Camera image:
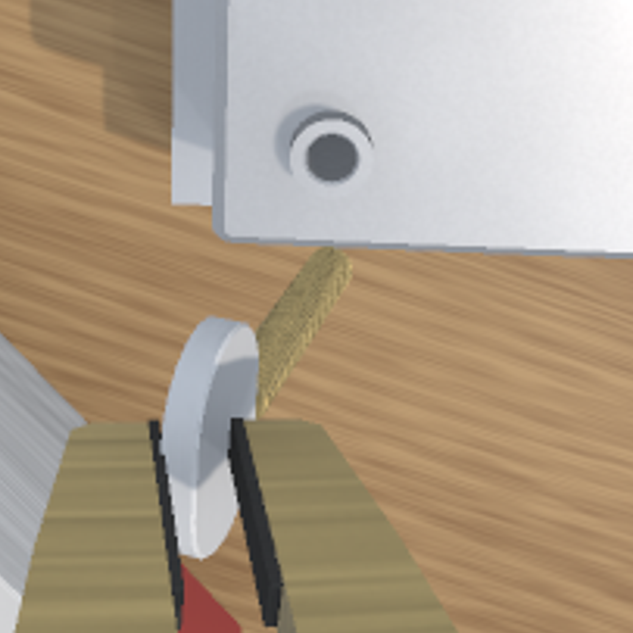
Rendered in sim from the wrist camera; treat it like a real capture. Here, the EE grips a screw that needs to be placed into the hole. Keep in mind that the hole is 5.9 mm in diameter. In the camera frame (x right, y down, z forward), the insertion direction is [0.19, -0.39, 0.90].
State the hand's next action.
Swing the screw's rear end 17 degrees right, pivoting on its tip. Move the screw 0.7 mm right and 4.3 mm closer to the camera. Then slide it straight in.

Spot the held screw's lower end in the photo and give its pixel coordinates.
(331, 267)

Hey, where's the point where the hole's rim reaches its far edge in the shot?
(333, 182)

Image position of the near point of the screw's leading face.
(330, 245)

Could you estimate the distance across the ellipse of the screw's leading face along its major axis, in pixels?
46

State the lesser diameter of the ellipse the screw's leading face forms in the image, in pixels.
40

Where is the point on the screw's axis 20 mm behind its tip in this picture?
(270, 356)

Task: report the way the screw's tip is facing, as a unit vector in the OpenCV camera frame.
[0.47, -0.36, 0.81]

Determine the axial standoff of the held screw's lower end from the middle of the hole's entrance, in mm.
19.6

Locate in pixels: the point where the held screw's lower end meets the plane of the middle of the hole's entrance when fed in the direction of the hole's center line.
(327, 193)
